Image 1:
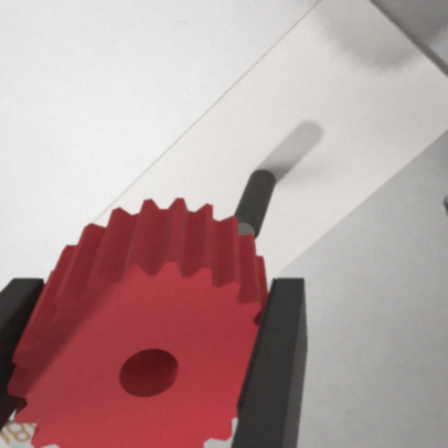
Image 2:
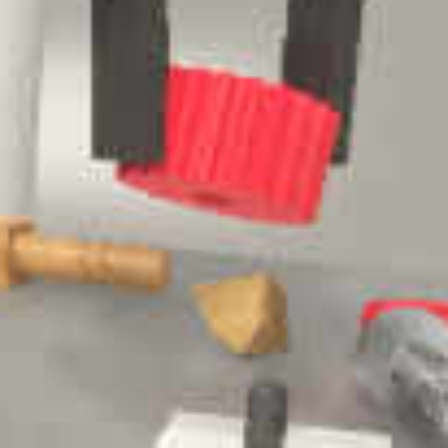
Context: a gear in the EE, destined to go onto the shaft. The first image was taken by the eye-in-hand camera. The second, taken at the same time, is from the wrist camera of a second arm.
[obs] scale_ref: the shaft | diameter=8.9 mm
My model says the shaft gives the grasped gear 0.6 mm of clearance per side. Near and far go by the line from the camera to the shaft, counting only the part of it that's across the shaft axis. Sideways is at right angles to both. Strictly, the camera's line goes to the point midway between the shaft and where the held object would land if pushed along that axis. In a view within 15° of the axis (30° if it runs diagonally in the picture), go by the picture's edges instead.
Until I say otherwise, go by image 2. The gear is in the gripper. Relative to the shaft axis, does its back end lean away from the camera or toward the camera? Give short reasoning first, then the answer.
If it were straight, the gear would be seen about 84° from end-on
It's seen about 98° from end-on
Its back end leans 98 - 84 = 14° away from the camera, so its leading end points toward the camera
Answer: Away
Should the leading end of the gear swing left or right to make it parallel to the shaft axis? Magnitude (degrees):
Right, 9 degrees
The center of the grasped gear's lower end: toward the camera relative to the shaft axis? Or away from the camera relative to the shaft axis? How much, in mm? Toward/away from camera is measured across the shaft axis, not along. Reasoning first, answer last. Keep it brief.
Image 2: leading end at (213, 199), shaft at (269, 383)
Image 1: leading end at (161, 291), shaft at (243, 232)
Let g be the gap along the axis, d the offset away from image 2's camera, and s the offset to the right in image 2
s ≈ -14.8 mm
In image 2 it looks 38.4 mm out along the axis: 0.97 g + 0.24 d + 0.01 s = 38.4
In image 1 it looks 16.2 mm out along the axis: 0.64 g - 0.73 d + 0.26 s = 16.2
Solving: g = 38.2 mm, d = 6.1 mm
Answer: Away, 6.1 mm
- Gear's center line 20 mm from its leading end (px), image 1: (151, 361)
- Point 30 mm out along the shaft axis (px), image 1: (212, 314)
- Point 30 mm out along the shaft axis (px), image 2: (280, 245)
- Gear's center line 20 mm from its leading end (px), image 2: (234, 111)
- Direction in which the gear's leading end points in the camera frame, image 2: [-0.23, 0.97, -0.09]
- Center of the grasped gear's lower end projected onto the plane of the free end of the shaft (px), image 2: (201, 371)
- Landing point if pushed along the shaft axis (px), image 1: (213, 189)
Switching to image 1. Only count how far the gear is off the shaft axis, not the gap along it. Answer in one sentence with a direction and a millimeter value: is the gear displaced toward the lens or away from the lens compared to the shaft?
It is displaced 10.0 mm toward the lens.
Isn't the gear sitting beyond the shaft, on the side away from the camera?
No
